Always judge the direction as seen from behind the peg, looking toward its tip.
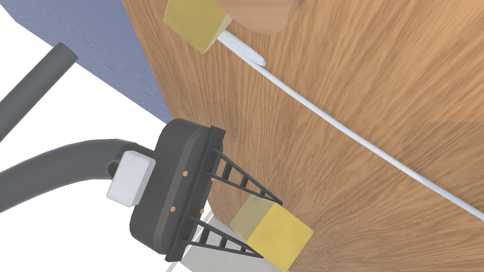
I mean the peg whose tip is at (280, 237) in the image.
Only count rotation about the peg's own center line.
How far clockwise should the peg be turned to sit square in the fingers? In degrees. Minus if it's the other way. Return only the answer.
19
